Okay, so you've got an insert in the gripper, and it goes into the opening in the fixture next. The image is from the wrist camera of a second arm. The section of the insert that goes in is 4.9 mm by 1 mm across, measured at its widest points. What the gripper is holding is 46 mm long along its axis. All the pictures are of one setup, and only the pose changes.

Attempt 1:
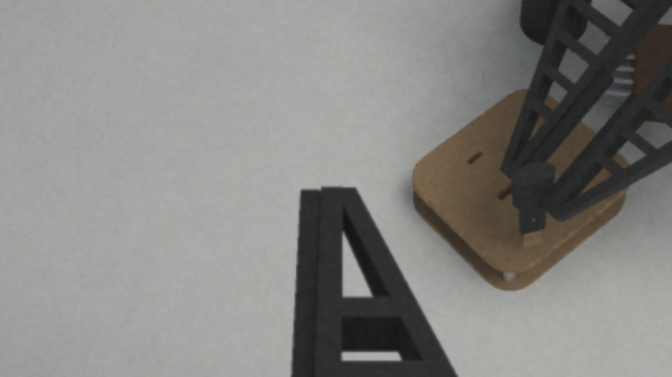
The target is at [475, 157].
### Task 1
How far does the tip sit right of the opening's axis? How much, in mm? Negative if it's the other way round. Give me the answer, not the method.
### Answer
19
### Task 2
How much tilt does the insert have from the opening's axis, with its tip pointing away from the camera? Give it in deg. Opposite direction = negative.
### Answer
7.7
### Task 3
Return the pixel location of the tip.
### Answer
[531, 243]

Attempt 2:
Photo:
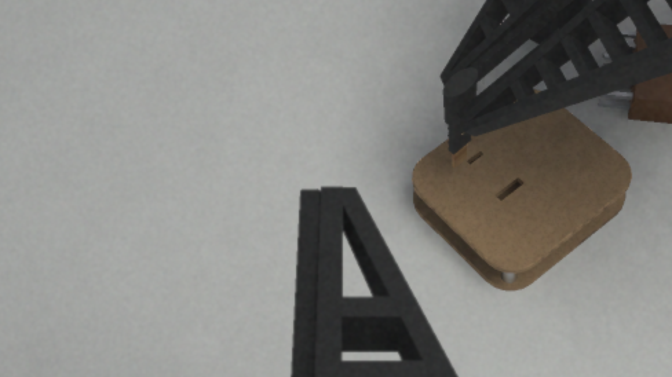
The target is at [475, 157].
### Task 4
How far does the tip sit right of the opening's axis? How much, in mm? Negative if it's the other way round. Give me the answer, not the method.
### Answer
-5
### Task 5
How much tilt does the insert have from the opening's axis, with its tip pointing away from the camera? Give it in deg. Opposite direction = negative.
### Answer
7.4
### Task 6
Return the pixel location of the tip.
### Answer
[459, 162]
